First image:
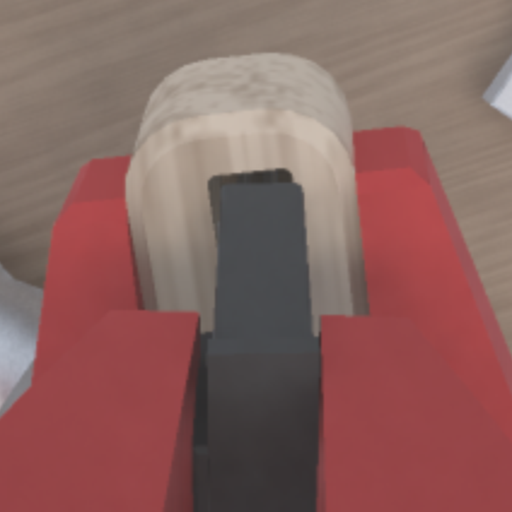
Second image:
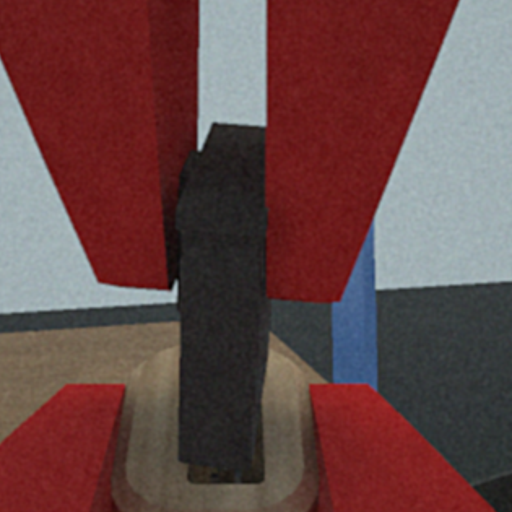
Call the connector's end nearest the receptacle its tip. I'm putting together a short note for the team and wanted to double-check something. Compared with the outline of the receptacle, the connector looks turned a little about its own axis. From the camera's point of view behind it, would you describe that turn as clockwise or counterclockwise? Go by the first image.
Clockwise

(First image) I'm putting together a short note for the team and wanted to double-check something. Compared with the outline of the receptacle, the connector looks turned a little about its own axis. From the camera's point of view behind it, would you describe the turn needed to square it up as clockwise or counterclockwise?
Counterclockwise

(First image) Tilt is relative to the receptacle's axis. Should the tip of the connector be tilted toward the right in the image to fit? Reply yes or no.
yes
